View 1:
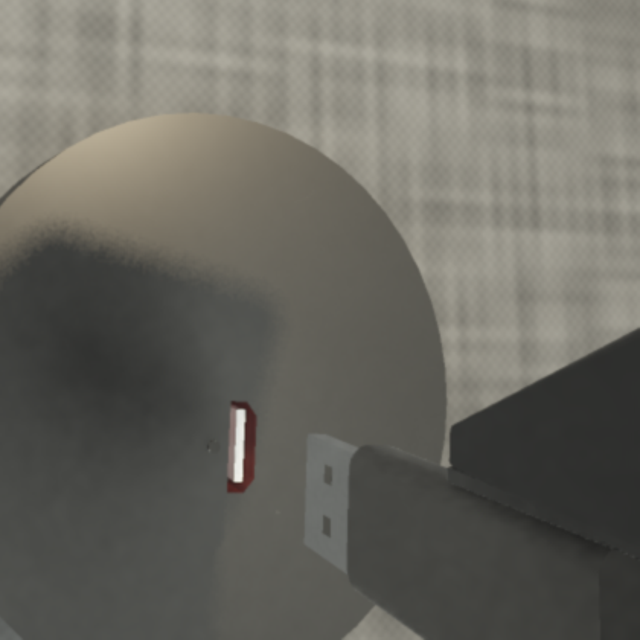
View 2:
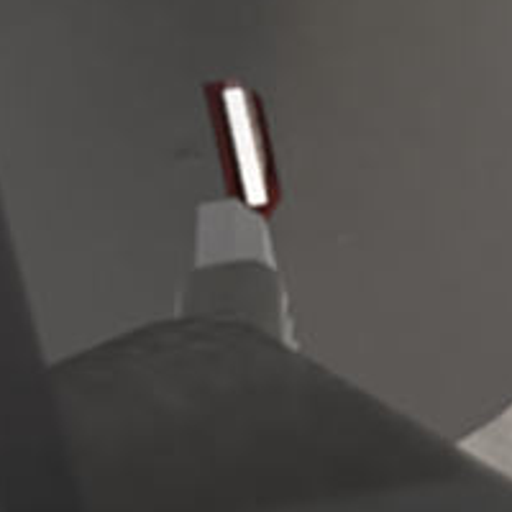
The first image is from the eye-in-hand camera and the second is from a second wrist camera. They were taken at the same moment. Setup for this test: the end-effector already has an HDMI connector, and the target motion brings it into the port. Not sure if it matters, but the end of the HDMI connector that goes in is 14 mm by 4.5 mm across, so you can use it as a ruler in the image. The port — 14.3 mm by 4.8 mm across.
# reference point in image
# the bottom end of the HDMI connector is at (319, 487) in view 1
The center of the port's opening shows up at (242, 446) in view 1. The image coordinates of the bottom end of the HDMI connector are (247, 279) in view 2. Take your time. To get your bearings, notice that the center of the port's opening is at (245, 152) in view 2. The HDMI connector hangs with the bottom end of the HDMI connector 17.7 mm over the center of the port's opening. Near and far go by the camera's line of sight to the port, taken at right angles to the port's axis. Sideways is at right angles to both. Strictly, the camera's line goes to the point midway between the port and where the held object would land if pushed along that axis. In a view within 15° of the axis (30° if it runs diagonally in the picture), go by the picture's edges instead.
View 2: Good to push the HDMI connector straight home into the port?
Yes. It's lined up and straight, so guide it straight in.
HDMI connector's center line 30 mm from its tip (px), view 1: (565, 621)
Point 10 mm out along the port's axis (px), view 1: (281, 468)
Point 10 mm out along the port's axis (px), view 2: (245, 219)
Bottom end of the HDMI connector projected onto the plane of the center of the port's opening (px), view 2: (246, 151)
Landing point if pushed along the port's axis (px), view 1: (242, 446)
